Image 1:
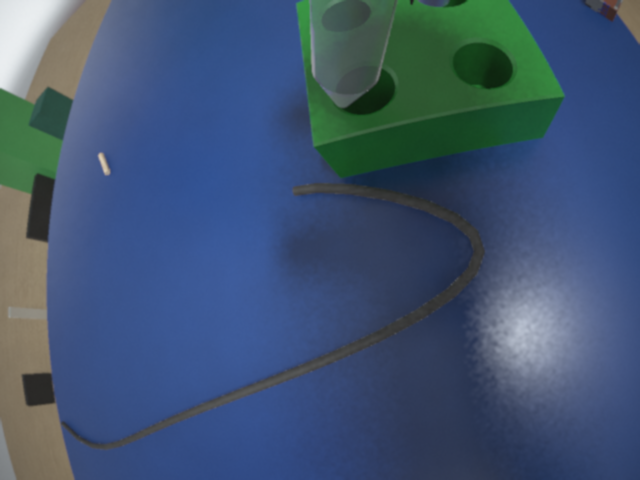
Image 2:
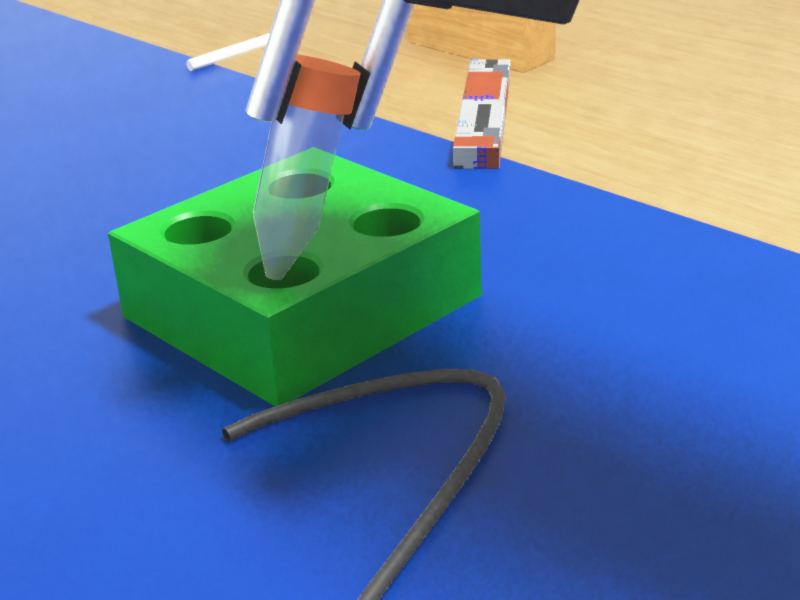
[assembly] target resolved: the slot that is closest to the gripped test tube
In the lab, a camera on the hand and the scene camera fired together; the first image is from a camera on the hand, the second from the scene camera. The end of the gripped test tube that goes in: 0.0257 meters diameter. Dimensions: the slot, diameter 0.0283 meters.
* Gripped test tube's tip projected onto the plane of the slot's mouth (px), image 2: [274, 284]
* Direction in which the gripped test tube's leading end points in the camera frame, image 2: [-0.23, 0.93, 0.29]

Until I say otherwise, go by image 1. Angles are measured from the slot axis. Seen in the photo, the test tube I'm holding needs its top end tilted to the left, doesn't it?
Yes

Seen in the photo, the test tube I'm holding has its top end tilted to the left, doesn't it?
No
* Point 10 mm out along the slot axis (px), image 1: [358, 73]

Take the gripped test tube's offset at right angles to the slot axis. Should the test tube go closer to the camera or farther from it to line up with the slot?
Farther

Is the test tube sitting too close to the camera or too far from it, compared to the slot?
Too close
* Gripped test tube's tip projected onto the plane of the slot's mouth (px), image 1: [344, 105]
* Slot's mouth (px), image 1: [363, 87]

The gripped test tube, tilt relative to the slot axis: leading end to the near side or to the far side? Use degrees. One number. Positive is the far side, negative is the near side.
7

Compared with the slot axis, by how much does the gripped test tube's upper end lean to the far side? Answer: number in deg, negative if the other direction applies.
-7
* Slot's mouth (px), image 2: [283, 268]
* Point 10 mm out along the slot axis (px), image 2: [280, 246]
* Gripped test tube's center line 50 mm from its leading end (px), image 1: [351, 16]
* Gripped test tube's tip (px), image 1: [342, 101]
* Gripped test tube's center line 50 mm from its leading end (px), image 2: [300, 152]
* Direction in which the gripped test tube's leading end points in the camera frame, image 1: [0.00, 0.18, 0.98]
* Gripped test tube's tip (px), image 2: [273, 277]
